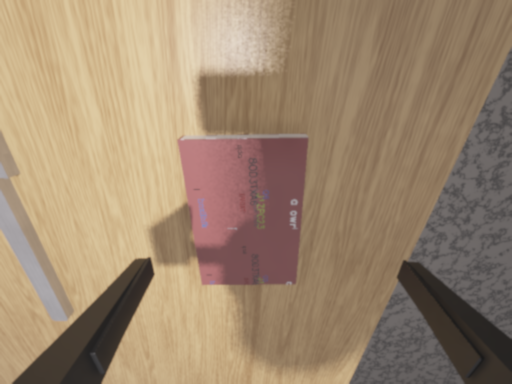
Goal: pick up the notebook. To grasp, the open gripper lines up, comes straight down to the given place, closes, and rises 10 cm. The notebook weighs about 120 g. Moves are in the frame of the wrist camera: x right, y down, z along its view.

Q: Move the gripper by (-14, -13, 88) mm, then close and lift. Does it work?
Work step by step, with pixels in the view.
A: Open fingertips: (184, 215) and (316, 217)
Their height above the table: 6 mm
Way in: clear.
The fingers overlap it by 6 mm from their tips.
Width at the pads: 88 mm
Once gripped, the pads press on it head-on.
Weight: about 120 g
Center of mass: (246, 219), 3 mm horizontally from the middle of where it's gripped
The pads can hold that.
Answer: Yes
